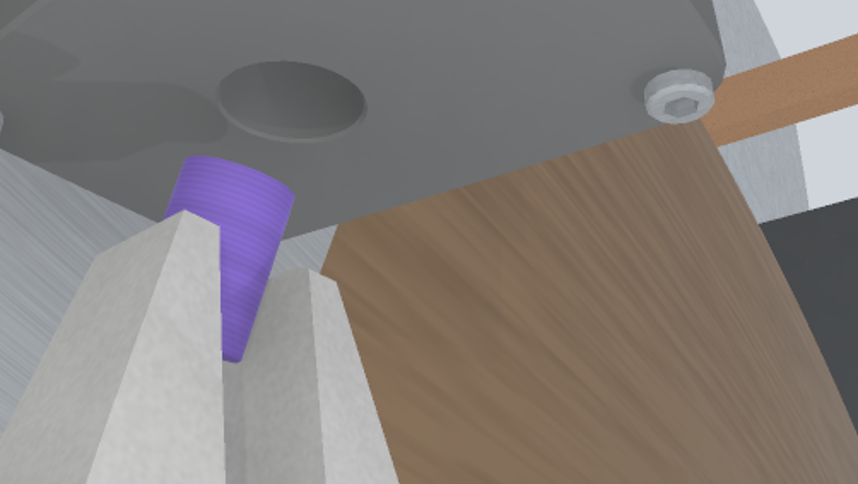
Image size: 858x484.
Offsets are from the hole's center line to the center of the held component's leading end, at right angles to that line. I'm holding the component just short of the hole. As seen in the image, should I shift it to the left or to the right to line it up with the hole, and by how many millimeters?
To the right, 4 mm
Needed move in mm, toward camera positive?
4 mm
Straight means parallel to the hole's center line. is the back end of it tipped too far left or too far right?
left
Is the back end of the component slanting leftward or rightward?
It slants leftward.
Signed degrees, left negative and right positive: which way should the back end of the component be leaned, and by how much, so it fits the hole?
+12°
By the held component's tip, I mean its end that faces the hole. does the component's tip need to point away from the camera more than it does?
yes
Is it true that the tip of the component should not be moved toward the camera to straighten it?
Yes
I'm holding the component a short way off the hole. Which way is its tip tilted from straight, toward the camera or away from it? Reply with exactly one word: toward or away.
toward
